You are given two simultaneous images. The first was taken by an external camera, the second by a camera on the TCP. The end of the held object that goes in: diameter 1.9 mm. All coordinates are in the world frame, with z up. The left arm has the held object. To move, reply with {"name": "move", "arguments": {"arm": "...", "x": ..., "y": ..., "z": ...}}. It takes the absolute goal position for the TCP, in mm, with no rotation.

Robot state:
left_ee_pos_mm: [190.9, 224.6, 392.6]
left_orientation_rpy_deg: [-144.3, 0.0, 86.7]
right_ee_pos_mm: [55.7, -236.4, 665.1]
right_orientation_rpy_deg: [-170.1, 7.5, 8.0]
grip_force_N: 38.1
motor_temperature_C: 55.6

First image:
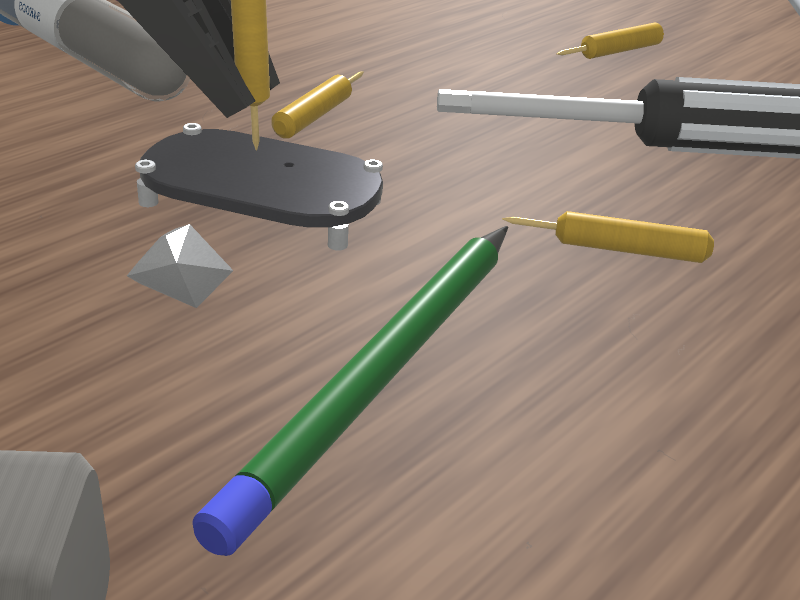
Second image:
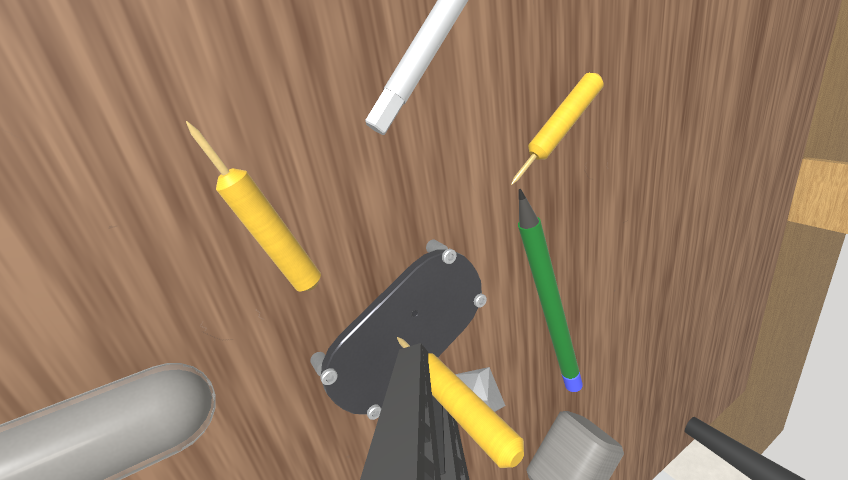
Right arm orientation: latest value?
[-170.1, 7.5, 8.0]
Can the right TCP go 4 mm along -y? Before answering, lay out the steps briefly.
Now at [55.7, -236.4, 665.1]
Move by [0.0, -4.0, 0.0]
x: 55.7 + 0.0 = 55.7
y: -236.4 - 4.0 = -240.4
z: 665.1 + 0.0 = 665.1
Answer: {"name": "move", "arguments": {"arm": "right", "x": 55.7, "y": -240.4, "z": 665.1}}
